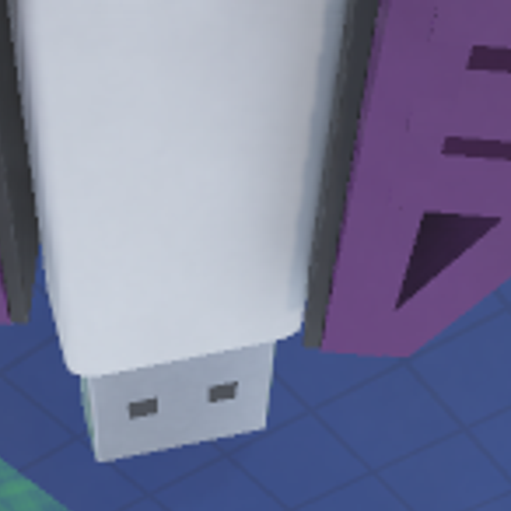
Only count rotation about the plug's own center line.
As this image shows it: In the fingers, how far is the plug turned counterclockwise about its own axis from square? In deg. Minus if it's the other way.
+18
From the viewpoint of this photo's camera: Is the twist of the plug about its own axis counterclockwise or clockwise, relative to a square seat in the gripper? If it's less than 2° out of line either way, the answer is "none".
counterclockwise
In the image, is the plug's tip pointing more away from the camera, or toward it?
away
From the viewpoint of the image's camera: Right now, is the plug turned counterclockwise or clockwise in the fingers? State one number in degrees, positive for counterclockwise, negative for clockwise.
+18
